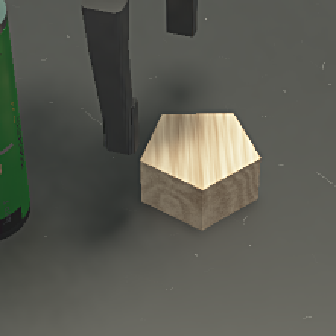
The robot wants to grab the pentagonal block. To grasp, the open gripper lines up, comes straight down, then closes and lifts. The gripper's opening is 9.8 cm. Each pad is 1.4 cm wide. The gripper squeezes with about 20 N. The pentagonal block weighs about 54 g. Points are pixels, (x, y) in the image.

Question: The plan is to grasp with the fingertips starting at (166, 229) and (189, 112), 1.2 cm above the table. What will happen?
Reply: It's held firmly, and lifts cleanly.
